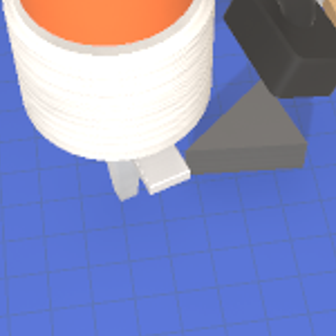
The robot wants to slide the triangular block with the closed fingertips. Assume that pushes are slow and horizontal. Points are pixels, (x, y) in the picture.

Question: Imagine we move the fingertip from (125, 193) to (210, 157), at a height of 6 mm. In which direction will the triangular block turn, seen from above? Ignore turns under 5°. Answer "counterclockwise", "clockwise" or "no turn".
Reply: no turn
